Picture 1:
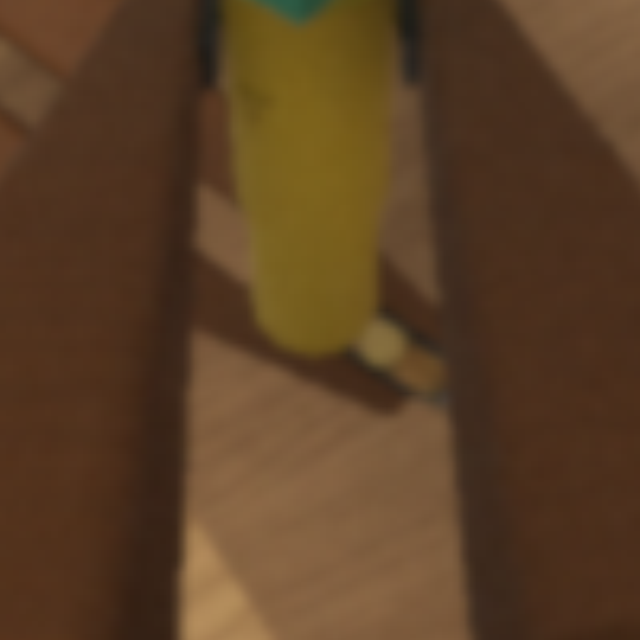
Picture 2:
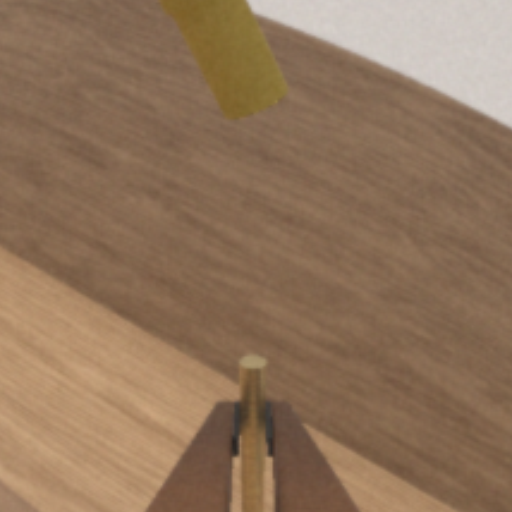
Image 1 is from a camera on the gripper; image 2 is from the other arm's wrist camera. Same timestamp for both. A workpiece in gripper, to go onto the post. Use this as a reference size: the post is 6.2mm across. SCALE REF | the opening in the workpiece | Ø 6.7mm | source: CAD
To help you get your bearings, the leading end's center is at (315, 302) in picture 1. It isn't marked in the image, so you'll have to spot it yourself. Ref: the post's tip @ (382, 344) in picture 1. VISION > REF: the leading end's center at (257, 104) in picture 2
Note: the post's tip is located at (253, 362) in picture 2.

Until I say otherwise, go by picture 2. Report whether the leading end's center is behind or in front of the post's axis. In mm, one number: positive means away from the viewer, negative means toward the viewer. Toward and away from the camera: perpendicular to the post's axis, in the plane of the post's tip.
1.7
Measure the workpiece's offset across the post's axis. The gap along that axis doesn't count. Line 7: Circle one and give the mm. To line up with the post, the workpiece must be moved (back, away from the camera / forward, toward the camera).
Forward, toward the camera, 1.7 mm
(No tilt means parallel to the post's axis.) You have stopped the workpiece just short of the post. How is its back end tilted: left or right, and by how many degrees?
Left, 25°
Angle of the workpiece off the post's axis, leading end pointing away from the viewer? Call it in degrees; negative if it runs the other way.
7
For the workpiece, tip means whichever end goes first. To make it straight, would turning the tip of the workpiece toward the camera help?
Yes
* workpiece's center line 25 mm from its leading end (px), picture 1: (312, 173)
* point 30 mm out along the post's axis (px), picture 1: (347, 320)
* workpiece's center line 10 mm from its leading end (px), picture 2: (235, 59)
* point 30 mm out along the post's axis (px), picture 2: (253, 237)
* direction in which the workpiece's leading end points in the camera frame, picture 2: [0.40, 0.70, 0.60]
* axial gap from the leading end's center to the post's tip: 57.8 mm
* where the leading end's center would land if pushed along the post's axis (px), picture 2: (254, 358)
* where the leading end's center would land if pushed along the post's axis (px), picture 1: (390, 352)
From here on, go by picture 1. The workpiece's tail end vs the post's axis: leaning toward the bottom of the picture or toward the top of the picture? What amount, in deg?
24 degrees up
